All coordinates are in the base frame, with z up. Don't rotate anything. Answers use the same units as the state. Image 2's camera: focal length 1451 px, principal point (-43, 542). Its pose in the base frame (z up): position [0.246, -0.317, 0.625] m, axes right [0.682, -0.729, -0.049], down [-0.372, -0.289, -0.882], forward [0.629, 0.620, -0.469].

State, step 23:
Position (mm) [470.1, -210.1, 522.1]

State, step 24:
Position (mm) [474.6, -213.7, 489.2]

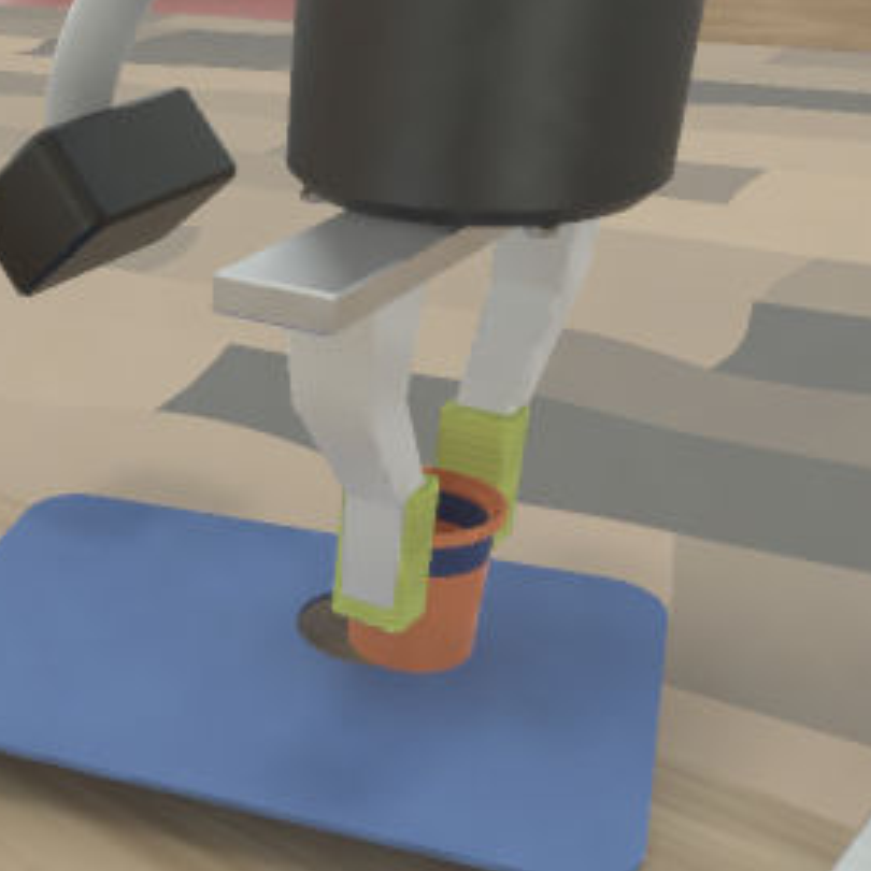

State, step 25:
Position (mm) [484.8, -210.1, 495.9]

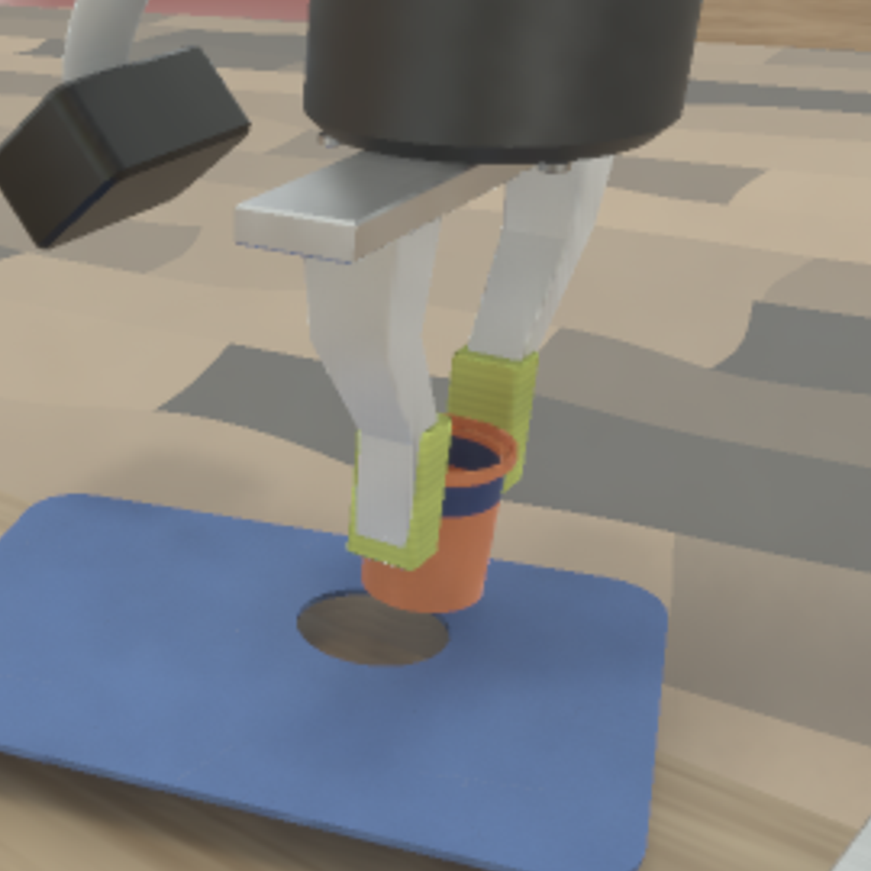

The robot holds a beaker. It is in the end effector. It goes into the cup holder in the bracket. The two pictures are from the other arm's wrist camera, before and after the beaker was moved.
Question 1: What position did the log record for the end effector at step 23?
[470.1, -210.1, 522.1]
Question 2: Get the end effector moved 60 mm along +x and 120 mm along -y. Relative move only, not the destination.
[60.0, -120.0, 0.0]
